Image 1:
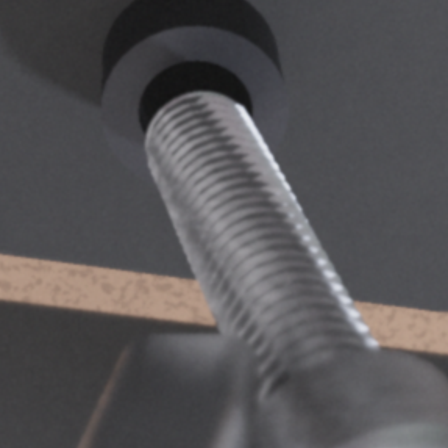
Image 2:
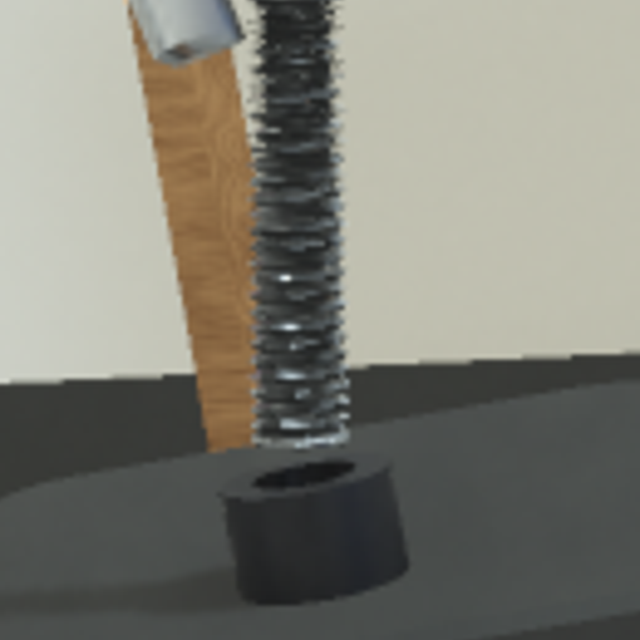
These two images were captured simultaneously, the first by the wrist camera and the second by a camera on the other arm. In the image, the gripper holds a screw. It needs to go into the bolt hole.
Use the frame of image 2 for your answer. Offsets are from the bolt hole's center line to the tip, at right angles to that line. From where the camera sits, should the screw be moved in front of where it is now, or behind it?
behind
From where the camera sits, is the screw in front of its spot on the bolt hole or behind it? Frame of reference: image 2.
in front
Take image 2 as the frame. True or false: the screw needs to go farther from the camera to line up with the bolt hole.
True
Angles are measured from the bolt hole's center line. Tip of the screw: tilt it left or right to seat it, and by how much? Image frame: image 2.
Right by 10°
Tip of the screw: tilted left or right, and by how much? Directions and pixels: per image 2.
Left by 10°
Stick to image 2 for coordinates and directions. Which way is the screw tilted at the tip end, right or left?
Left
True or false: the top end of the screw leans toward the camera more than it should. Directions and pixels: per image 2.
False
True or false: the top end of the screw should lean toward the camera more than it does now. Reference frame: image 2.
True
